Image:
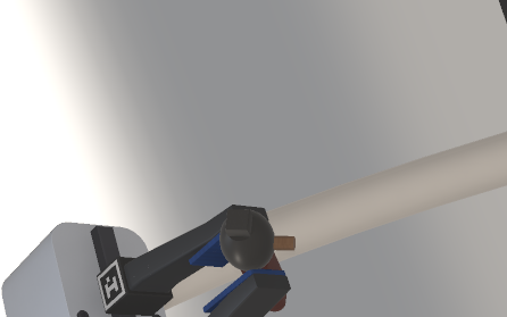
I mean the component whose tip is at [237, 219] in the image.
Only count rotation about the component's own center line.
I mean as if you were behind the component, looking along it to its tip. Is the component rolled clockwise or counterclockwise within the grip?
counterclockwise
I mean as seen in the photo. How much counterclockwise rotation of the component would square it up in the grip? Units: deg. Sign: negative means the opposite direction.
22
